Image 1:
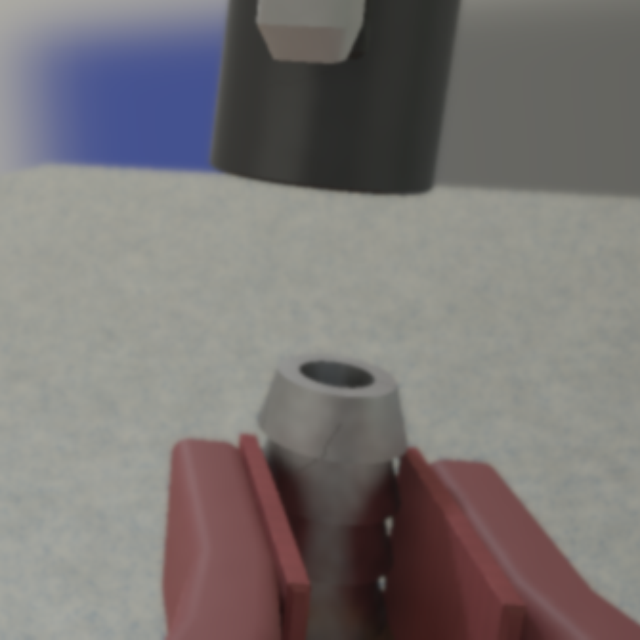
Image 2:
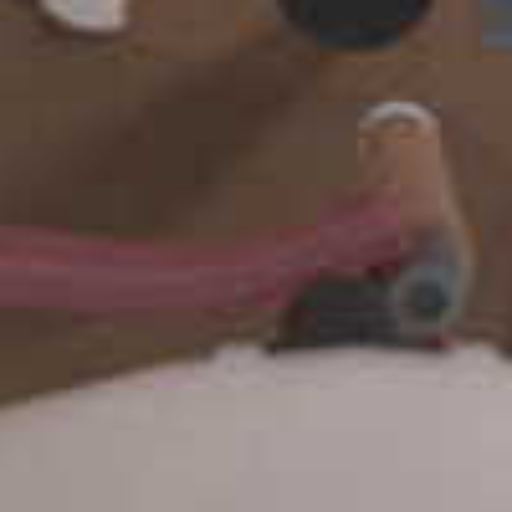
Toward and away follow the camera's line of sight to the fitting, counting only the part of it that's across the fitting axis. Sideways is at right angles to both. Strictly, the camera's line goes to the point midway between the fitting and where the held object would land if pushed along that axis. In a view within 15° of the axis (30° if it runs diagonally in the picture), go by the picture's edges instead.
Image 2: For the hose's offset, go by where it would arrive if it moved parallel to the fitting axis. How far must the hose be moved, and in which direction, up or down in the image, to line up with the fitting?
0.8 mm down
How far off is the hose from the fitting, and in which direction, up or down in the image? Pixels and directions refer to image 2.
0.8 mm up
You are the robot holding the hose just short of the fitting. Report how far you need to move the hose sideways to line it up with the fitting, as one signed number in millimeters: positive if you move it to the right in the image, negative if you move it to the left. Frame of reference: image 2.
+10.3 mm
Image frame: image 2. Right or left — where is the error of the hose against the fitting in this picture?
Left
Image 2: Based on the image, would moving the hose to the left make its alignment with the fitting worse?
Yes
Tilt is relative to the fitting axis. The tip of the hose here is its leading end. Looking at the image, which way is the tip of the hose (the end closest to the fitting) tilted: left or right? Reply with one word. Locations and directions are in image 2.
left
